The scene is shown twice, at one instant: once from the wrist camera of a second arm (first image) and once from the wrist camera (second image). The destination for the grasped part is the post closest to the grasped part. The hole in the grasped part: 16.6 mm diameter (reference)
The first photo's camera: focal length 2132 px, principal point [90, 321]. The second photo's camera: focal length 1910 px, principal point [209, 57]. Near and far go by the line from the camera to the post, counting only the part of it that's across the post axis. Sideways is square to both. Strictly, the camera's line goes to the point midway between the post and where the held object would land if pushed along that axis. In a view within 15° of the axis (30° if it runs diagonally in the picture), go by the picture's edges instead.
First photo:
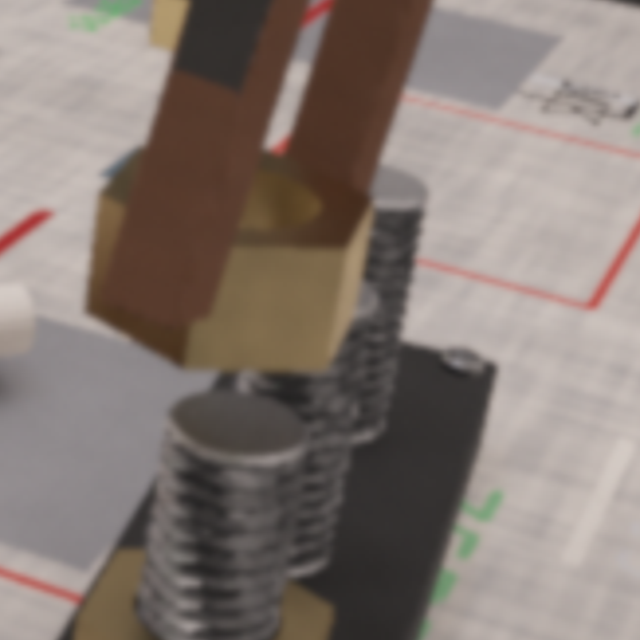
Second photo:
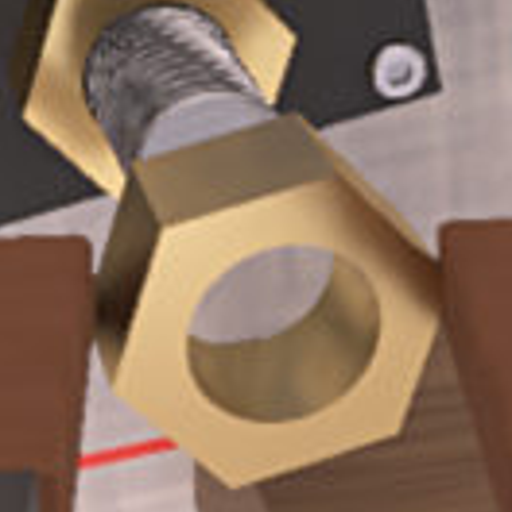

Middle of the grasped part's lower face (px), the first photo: [220, 315]
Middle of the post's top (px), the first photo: [238, 422]
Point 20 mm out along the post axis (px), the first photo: [266, 250]
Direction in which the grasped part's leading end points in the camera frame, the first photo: [-0.11, 0.89, 0.43]
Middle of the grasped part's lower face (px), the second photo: [243, 261]
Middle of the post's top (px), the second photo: [214, 169]
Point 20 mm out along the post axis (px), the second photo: [270, 265]
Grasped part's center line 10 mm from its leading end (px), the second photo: [273, 314]
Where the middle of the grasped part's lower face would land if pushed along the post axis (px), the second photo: [213, 207]
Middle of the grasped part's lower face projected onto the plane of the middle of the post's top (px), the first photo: [205, 410]

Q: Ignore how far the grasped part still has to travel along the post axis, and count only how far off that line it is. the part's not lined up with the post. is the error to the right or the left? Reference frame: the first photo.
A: to the left

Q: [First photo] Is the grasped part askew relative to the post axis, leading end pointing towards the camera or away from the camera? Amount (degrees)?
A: 0.0°

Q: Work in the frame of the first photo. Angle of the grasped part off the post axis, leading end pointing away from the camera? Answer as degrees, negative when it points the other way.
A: 0.0

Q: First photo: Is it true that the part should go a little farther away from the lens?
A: No
